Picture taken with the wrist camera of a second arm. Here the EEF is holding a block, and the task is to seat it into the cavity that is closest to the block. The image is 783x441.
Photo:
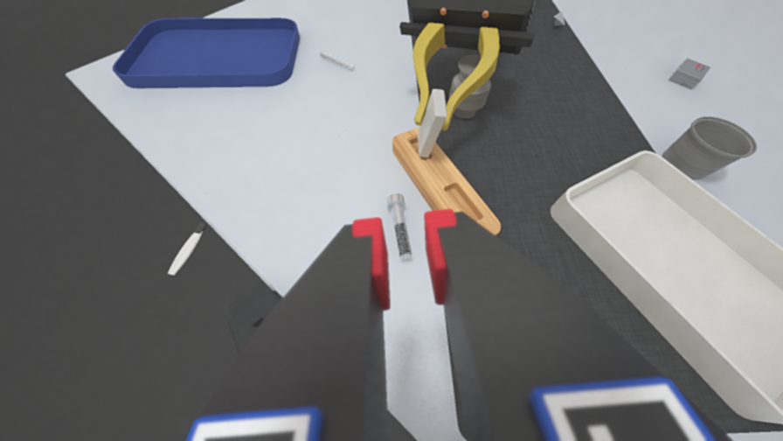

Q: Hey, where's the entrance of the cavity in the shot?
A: (421, 147)

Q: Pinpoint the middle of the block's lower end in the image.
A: (422, 144)

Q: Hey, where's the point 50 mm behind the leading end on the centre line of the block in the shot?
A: (439, 102)

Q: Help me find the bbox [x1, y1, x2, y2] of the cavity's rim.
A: [408, 135, 433, 159]

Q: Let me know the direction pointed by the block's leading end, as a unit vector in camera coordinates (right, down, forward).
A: [-0.15, 0.39, 0.91]

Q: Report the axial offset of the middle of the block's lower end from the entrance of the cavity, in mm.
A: 5 mm

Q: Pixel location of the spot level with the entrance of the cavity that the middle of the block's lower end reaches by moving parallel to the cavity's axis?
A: (422, 148)

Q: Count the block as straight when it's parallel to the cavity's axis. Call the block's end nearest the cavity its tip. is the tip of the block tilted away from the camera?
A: yes

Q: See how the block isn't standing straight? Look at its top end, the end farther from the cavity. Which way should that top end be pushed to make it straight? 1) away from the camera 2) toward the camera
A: 1

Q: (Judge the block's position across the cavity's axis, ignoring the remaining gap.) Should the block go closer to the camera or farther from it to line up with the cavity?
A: Farther

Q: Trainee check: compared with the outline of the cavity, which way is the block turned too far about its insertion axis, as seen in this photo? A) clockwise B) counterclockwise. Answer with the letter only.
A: A

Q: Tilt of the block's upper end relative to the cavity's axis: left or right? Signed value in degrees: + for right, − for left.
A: 8.8

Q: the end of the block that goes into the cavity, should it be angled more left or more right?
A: right

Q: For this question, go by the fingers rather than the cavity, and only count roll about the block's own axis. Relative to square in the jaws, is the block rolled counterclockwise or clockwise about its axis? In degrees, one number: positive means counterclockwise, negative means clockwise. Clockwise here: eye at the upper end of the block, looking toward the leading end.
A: 23.5

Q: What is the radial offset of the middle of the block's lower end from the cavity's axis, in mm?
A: 3 mm
